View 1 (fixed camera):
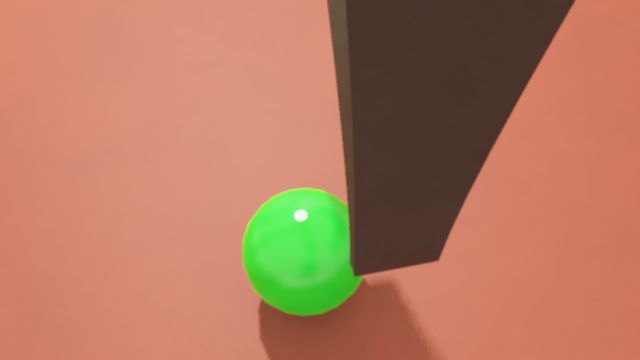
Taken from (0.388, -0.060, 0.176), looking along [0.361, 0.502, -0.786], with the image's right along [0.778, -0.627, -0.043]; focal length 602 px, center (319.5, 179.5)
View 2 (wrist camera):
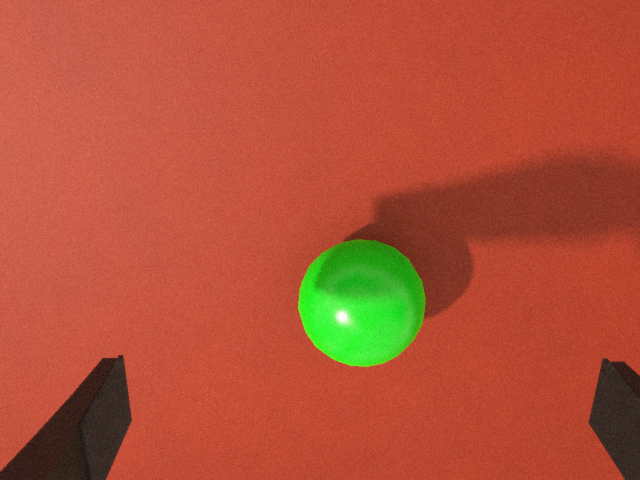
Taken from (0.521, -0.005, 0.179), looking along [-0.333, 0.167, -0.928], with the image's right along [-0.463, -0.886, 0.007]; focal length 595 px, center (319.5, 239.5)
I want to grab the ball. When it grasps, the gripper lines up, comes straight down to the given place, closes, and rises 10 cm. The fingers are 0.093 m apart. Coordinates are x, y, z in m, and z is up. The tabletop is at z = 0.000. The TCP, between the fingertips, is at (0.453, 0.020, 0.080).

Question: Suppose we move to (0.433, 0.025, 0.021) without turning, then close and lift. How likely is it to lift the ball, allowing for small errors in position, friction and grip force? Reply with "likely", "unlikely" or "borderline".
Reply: likely
